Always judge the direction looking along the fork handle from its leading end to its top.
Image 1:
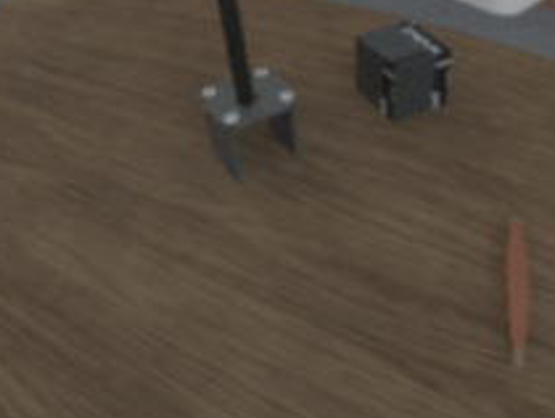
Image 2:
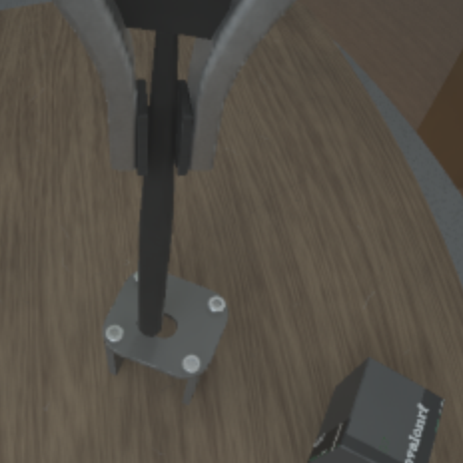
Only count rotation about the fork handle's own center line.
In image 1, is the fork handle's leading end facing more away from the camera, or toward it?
away

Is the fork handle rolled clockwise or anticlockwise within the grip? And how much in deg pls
17° anticlockwise

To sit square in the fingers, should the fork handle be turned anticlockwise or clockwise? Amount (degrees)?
17° clockwise

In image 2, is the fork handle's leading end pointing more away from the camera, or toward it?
away
